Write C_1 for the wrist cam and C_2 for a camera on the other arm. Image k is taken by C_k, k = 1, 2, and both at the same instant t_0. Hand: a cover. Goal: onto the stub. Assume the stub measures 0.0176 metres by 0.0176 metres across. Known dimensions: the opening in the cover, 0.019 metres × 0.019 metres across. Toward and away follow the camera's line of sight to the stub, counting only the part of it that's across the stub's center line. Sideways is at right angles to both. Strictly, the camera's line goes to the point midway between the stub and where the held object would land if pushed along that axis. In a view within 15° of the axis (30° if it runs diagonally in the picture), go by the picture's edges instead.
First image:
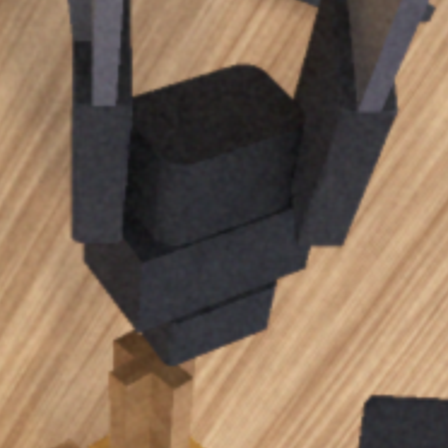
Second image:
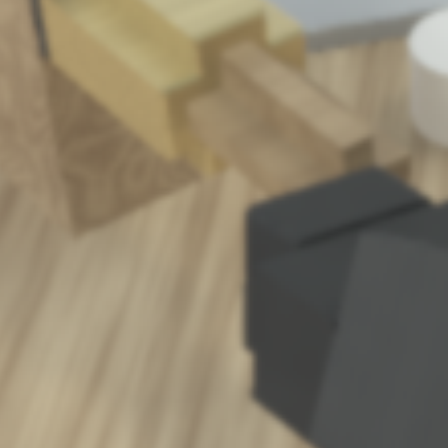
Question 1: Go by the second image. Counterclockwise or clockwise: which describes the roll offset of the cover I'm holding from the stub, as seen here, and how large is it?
Clockwise, 10°.
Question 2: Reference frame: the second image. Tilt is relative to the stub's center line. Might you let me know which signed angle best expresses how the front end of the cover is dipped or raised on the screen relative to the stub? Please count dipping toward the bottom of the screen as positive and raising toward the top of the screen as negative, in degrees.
+4°
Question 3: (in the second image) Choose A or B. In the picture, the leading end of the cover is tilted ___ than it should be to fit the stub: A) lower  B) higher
A
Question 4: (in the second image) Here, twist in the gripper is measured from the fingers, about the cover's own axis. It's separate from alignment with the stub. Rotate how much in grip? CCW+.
-28°
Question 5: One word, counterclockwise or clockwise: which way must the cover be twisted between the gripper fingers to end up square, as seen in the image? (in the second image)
clockwise
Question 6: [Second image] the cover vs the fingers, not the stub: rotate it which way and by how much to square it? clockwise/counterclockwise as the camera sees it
clockwise, 28°
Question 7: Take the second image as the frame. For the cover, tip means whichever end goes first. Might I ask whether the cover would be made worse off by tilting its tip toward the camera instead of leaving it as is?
No
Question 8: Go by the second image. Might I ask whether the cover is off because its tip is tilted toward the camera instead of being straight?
No
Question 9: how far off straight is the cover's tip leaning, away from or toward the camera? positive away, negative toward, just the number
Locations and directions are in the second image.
+3°
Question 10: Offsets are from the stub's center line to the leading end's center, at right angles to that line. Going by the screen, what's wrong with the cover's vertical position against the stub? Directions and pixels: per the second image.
It's low
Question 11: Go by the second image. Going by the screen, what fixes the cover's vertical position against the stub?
Bring it higher
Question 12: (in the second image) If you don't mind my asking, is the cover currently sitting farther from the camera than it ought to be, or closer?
closer
